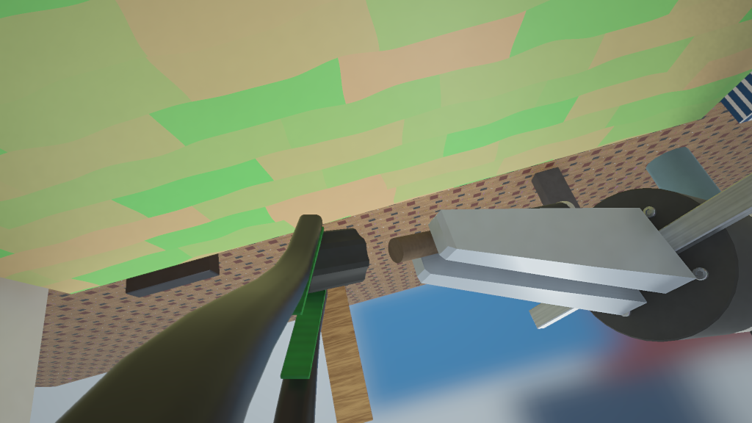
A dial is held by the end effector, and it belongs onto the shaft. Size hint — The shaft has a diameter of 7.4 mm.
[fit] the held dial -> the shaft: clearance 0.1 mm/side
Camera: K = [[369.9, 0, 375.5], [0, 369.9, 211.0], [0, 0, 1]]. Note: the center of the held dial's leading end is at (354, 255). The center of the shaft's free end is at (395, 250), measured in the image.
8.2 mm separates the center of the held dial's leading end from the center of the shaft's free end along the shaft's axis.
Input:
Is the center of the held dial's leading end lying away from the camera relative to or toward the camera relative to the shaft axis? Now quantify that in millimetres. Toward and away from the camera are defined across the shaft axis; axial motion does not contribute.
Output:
Away, 10.1 mm
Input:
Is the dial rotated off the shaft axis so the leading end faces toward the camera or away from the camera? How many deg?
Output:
Away, 3 degrees
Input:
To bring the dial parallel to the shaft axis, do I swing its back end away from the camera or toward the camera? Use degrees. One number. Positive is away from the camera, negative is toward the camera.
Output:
+3
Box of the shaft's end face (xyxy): [388, 238, 403, 263]
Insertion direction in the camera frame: [0.83, -0.12, 0.55]
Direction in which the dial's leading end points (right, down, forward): [0.81, -0.07, 0.58]
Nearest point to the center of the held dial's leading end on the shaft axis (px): (372, 255)
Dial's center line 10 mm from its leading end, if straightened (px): (324, 262)
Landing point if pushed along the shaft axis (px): (376, 250)
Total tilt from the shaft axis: 4 degrees
